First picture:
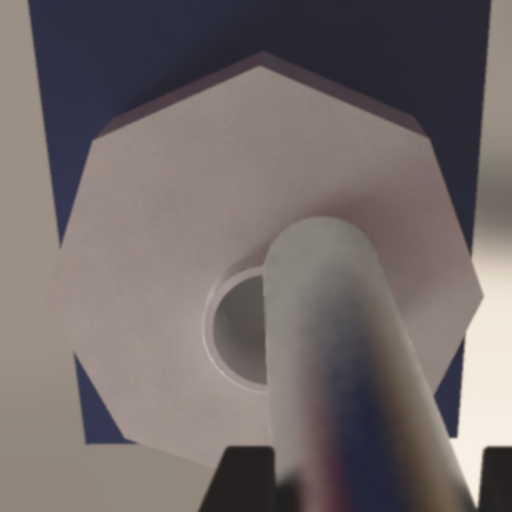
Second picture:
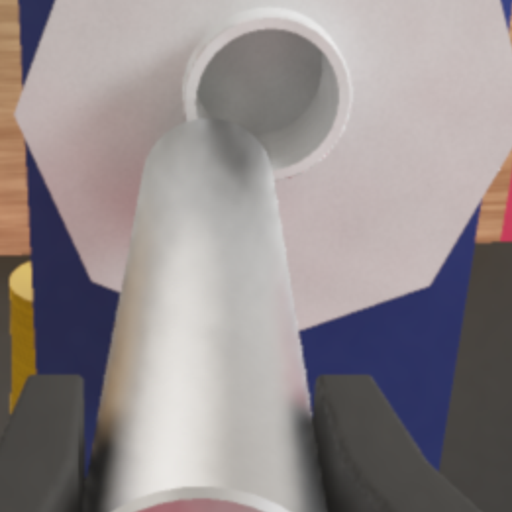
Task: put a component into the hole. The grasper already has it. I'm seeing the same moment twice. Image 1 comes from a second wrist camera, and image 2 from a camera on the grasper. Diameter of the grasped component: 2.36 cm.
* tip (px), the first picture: (321, 273)
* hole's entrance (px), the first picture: (272, 331)
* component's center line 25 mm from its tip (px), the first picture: (330, 318)
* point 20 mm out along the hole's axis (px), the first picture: (271, 369)
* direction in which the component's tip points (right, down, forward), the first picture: [-0.07, -0.46, 0.89]
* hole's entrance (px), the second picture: (267, 102)
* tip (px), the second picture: (207, 182)
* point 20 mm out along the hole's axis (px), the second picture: (277, 133)
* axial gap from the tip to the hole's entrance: 4 mm
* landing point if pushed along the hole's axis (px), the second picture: (206, 176)
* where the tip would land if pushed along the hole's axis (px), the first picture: (320, 268)
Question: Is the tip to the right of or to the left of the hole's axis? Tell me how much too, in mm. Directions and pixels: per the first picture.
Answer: 10 mm right
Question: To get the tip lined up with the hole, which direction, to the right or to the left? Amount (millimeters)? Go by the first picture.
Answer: 10 mm left
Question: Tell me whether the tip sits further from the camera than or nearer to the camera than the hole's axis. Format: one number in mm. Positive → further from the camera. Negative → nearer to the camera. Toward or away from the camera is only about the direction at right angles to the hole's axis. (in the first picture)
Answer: -14
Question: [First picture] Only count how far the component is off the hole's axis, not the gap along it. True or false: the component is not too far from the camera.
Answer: True
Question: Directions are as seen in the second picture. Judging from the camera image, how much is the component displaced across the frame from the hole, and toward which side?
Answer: 13 mm toward the left
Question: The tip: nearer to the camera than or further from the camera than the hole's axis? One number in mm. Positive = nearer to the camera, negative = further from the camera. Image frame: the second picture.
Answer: -11
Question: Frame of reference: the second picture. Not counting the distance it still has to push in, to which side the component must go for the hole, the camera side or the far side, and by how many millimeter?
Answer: To the camera side, 11 mm.
